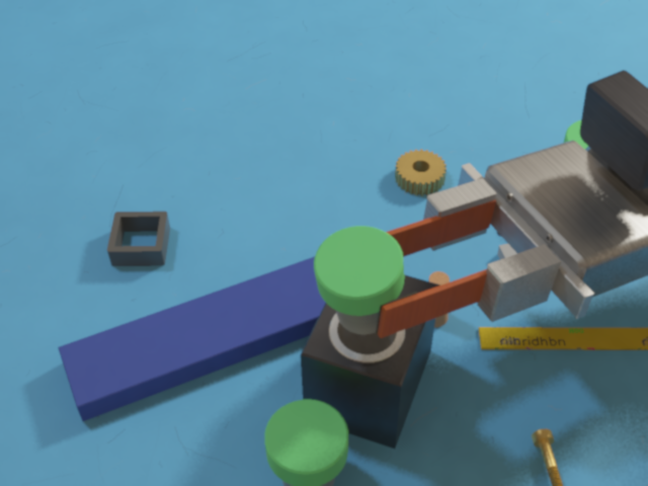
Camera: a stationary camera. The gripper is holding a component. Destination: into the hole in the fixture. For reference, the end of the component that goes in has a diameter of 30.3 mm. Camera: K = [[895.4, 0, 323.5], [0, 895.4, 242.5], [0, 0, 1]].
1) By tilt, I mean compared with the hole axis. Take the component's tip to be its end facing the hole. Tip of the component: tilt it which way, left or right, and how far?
5° to the left
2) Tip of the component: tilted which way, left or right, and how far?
5° to the right
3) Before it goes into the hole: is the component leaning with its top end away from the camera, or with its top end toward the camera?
toward
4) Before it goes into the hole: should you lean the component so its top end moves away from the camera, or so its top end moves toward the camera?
away
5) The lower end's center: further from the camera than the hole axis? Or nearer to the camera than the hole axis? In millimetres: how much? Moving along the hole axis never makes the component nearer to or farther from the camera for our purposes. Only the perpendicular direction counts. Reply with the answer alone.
2.0 mm further
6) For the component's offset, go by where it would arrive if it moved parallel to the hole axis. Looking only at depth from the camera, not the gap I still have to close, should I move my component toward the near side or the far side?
Toward the near side.
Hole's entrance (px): (367, 330)
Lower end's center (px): (364, 310)
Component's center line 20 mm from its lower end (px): (361, 288)
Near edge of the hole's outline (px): (366, 354)
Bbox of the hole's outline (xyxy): [337, 306, 396, 354]
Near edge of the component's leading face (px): (363, 334)
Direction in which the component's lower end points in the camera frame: [0.11, 0.59, 0.80]
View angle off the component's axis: 32 degrees
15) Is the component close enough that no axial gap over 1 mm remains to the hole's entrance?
No
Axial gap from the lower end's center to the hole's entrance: 14.3 mm
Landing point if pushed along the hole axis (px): (364, 326)
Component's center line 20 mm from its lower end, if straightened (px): (365, 285)
